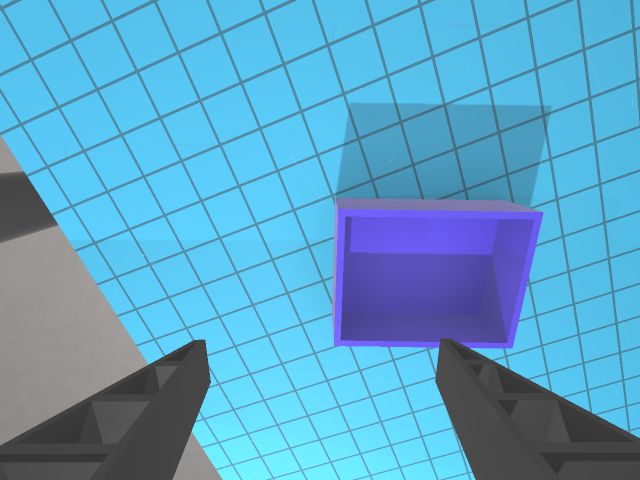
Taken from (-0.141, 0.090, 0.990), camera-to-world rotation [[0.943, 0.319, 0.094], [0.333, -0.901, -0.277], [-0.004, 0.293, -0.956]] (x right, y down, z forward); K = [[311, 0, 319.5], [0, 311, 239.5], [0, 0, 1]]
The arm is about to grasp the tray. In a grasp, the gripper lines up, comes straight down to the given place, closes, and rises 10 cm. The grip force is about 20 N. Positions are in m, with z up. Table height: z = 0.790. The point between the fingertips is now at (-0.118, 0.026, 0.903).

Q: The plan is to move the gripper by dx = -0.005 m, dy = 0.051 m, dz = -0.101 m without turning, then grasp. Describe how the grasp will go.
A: The fingers miss it, and close on air.

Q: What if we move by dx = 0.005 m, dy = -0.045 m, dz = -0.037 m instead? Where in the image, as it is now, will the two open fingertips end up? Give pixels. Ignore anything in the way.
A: (223, 387) and (379, 387)

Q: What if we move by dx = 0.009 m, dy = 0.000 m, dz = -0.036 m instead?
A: (254, 313) and (426, 312)
